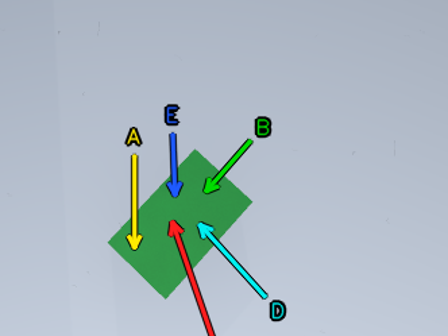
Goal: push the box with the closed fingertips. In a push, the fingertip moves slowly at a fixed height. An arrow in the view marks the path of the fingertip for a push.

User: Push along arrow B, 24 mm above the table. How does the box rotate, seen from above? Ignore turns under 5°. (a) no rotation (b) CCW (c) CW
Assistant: a
